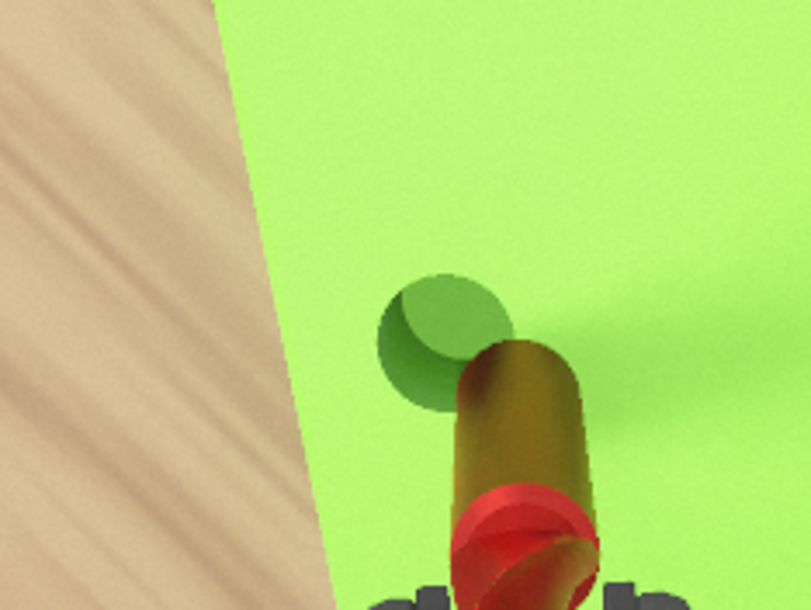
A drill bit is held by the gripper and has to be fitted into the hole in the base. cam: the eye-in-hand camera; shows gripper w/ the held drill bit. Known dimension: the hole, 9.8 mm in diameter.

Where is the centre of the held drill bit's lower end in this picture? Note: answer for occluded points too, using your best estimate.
(518, 396)
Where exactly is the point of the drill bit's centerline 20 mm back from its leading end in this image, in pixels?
(522, 494)
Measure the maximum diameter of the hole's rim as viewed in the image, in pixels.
141
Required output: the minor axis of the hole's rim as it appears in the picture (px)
136
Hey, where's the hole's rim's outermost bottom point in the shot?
(445, 412)
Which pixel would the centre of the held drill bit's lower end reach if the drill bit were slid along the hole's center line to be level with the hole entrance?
(518, 394)
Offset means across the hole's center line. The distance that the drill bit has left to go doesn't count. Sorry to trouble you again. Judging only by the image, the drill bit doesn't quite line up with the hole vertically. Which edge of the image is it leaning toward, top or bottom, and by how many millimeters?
Bottom, 3.5 mm
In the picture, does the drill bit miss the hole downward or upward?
It misses downward in the picture.
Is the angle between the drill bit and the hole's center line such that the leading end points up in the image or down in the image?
up
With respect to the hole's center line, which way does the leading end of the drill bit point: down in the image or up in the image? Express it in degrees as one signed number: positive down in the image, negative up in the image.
-4
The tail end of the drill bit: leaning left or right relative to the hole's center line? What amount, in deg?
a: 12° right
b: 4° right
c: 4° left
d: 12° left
b
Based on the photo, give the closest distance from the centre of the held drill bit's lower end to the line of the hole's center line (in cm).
0.62
